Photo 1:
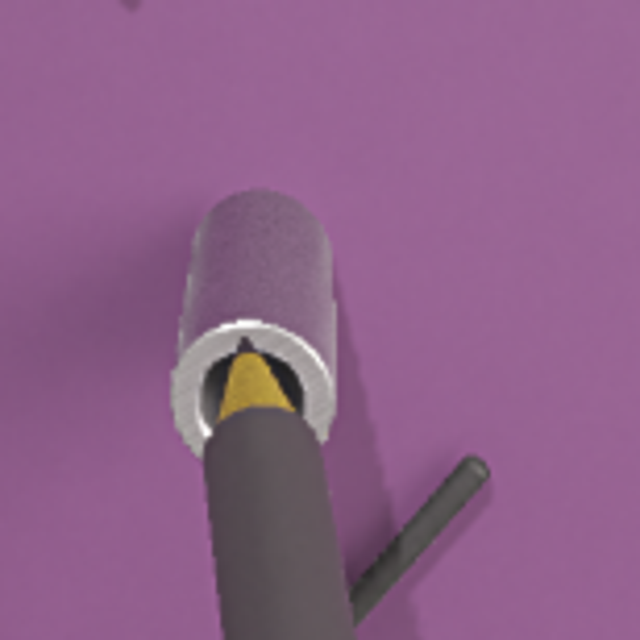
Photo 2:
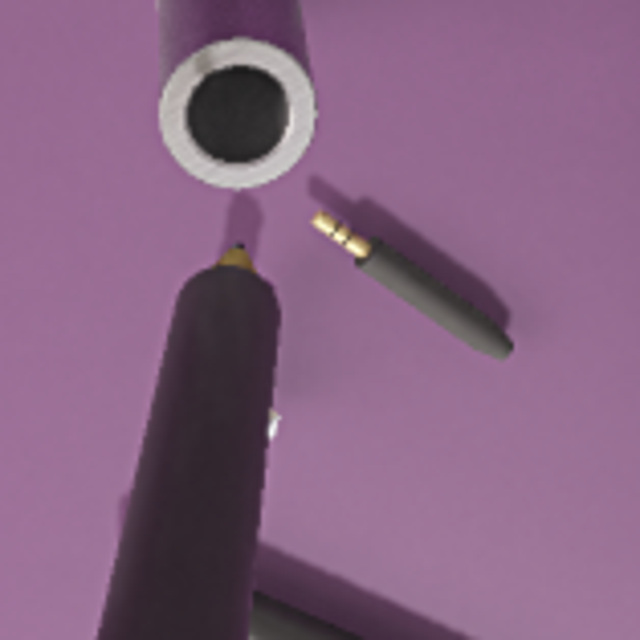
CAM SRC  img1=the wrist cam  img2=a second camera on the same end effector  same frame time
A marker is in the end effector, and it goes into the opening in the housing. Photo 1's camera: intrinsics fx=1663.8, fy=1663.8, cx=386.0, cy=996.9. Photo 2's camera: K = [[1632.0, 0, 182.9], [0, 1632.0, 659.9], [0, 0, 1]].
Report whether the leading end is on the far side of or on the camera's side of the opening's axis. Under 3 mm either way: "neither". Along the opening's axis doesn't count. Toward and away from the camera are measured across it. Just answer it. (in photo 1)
Camera's side

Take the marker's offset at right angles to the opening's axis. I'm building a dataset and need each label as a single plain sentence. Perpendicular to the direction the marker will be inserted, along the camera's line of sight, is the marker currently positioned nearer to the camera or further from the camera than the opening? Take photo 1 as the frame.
It is positioned nearer to the camera.

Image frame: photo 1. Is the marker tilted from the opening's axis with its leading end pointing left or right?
Left

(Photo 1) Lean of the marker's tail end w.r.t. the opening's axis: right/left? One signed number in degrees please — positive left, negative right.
-7

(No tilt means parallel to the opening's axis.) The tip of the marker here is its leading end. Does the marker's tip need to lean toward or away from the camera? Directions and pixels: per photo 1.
It needs to lean away from the camera.

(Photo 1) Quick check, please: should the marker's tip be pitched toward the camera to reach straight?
No
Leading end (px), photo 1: [244, 341]
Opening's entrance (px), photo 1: [252, 405]
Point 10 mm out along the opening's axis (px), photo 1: [250, 433]
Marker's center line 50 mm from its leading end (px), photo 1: [277, 561]
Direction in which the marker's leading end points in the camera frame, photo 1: [-0.13, -0.79, 0.59]
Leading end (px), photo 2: [239, 246]
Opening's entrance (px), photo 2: [238, 117]
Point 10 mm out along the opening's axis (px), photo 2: [241, 146]
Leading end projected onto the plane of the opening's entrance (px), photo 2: [235, 205]
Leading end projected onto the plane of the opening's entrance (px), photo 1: [247, 303]

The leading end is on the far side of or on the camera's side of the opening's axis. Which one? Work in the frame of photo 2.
Far side
